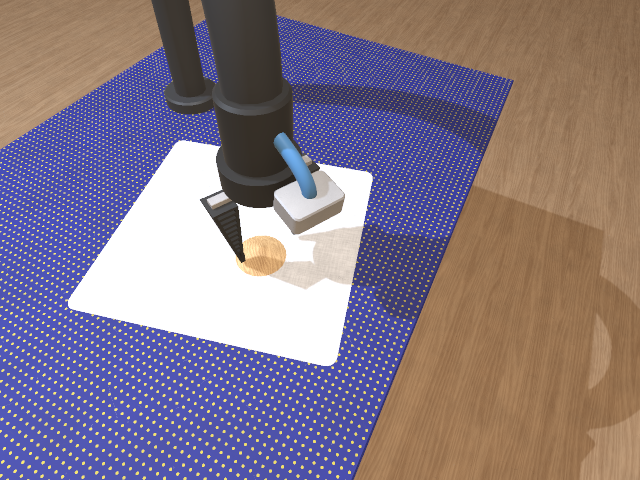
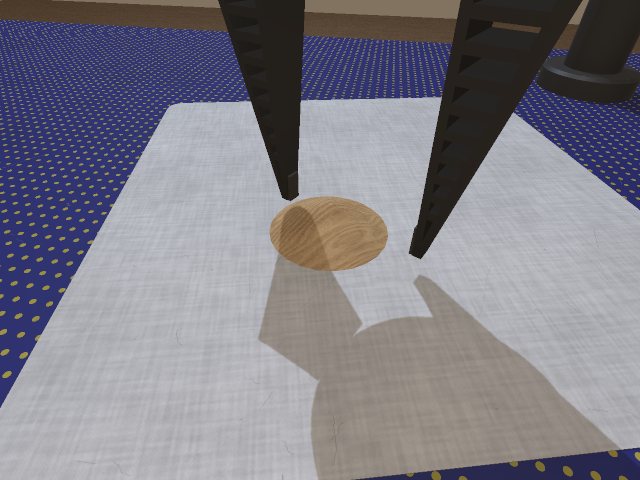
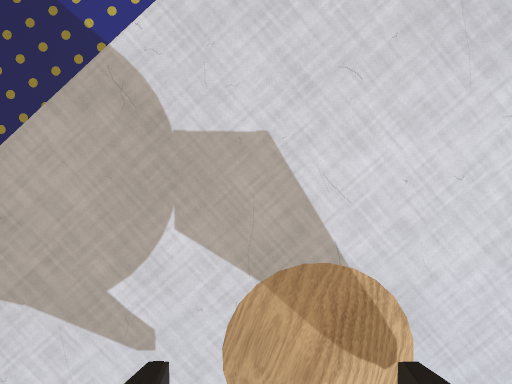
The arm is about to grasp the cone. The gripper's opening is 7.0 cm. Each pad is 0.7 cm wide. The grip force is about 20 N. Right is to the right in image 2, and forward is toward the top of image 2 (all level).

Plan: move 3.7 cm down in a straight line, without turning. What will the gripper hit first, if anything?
The cone
